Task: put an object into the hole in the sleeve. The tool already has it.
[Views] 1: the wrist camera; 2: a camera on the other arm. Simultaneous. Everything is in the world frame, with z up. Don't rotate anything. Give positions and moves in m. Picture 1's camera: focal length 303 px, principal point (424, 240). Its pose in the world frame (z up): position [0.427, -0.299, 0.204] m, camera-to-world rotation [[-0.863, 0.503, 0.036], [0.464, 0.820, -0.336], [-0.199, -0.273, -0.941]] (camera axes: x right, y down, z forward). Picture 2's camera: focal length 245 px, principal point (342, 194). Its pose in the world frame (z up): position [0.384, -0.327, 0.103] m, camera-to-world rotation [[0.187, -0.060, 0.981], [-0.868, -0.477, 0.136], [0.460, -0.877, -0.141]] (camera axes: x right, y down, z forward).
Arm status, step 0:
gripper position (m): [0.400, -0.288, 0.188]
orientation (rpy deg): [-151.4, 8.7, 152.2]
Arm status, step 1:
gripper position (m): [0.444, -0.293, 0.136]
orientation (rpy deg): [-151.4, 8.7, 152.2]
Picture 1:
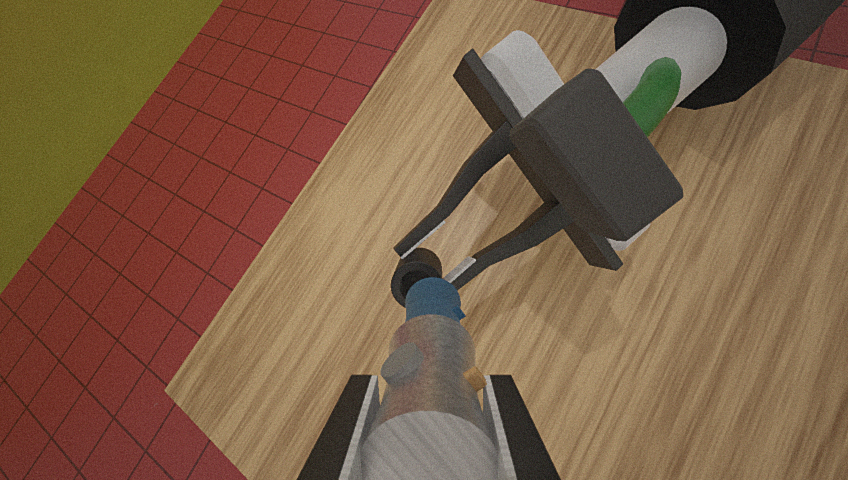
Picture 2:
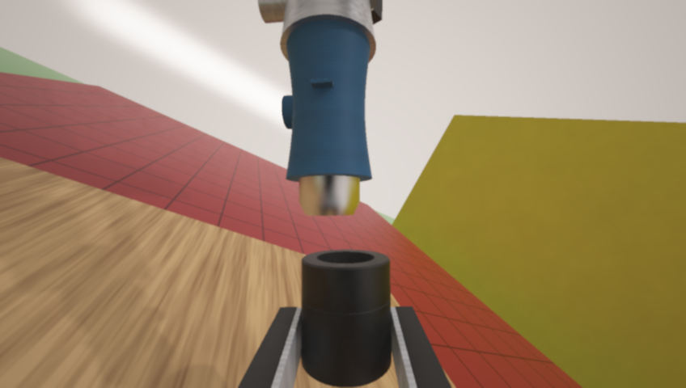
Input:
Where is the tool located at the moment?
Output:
[0.444, -0.293, 0.136]
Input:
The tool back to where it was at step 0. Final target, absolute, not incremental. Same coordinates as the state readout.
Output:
[0.400, -0.288, 0.188]
